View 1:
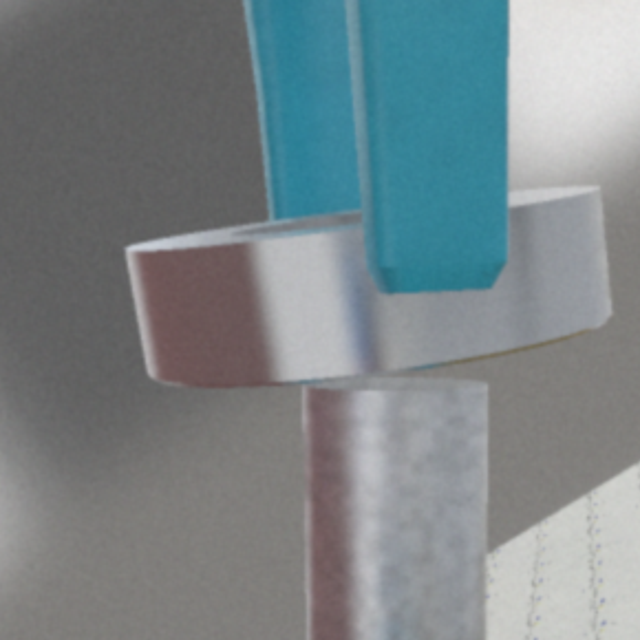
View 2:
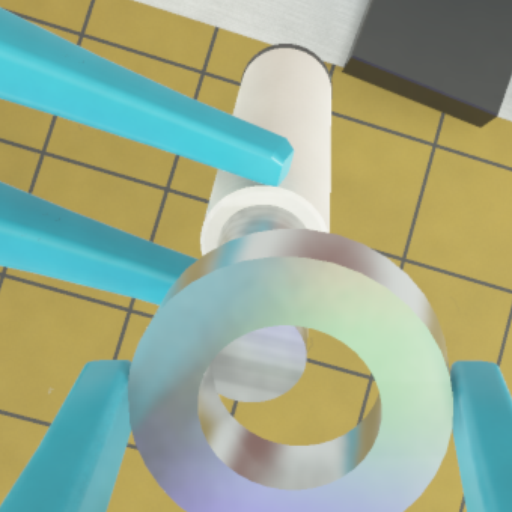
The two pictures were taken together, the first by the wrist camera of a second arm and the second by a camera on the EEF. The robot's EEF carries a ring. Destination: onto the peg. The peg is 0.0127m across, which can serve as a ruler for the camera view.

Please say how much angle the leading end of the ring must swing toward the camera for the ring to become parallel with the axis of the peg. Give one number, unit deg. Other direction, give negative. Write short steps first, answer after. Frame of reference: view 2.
Leading end at [297, 370]
10 mm back along its center line: [288, 415]
If it were straight, that would be at [293, 427]
The difference has a component of 10.8 px toward the camera
At about 8.05 px/mm, that's 10.8 / 8.05 = 1.3 mm
Its back end leans asin(1.3 / 10) = 7° that way, so its leading end points away from the camera
Answer: 7
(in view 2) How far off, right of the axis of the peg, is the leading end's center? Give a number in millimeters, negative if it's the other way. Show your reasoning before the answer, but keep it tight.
Leading end at [297, 370], peg at [249, 355]
Gap along the axis ≈ 2.6 mm
Pushed straight on, it lands at [298, 357]
Its miss has a component of 48.1 px right
Scale that way ≈ 8.95 px/mm
Offset = 48.1 / 8.95 = 5.4 mm
Answer: 5.4
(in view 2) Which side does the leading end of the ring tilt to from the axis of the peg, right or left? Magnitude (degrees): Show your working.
Leading end at [297, 370]
10 mm back along its center line: [288, 415]
If it were straight, that would be at [293, 427]
The difference has a component of 6.6 px left
At about 9.96 px/mm, that's 6.6 / 9.96 = 0.7 mm
Its back end leans asin(0.7 / 10) = 4° that way, so its leading end points right
Answer: right, 4°
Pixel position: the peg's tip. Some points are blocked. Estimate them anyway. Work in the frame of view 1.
[394, 383]
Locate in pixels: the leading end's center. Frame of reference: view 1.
[381, 342]
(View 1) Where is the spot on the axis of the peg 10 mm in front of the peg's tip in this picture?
[393, 233]
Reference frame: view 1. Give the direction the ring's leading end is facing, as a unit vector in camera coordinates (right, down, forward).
[0.12, 0.95, 0.28]
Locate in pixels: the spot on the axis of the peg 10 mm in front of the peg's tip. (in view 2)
[242, 410]
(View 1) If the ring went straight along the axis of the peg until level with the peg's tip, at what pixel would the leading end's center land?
[381, 378]
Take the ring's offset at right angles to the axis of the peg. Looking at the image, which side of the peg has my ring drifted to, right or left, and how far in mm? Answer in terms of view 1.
Left, 0.9 mm
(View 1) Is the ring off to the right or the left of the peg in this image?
The left
